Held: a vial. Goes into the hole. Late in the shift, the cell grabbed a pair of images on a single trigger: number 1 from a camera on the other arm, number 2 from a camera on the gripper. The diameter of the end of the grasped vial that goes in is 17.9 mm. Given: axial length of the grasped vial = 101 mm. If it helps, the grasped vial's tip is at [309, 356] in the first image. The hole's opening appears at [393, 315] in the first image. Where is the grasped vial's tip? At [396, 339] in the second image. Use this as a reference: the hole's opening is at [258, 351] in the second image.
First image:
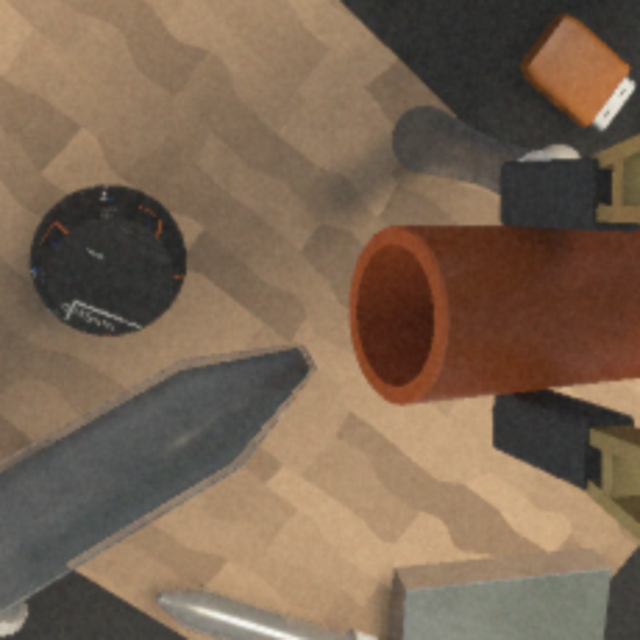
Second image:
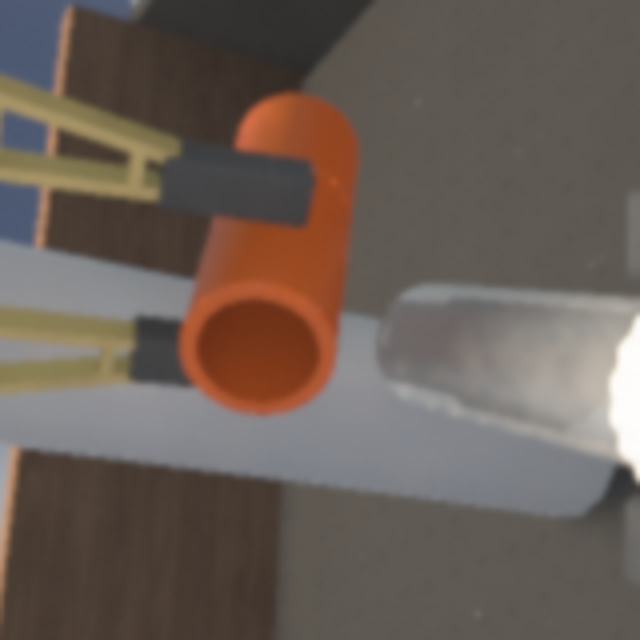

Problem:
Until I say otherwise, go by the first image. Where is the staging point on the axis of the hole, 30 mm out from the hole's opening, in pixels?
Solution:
[175, 326]
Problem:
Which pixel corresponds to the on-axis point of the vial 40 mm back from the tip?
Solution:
[57, 503]
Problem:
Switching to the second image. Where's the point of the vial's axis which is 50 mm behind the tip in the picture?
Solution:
[537, 363]
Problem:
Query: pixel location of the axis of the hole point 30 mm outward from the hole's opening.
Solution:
[235, 464]
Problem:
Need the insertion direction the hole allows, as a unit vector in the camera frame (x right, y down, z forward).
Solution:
[-0.08, -0.50, 0.86]
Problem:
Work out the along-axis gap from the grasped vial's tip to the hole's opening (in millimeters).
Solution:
2 mm
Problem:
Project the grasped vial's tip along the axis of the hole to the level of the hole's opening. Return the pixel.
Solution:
[396, 333]
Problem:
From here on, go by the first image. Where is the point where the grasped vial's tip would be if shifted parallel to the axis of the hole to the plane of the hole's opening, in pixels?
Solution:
[319, 355]
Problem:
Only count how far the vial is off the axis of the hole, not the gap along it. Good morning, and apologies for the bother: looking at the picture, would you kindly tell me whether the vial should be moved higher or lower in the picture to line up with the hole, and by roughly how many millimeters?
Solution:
Higher, by 5 mm
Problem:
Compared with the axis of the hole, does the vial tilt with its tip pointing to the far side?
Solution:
No
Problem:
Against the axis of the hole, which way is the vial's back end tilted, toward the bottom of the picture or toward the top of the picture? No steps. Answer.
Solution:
Down
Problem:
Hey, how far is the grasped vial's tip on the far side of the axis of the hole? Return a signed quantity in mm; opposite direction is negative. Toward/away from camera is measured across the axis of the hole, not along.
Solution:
+21
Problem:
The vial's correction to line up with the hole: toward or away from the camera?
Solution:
Toward
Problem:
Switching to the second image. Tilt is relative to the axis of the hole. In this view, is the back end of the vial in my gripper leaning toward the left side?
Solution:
No
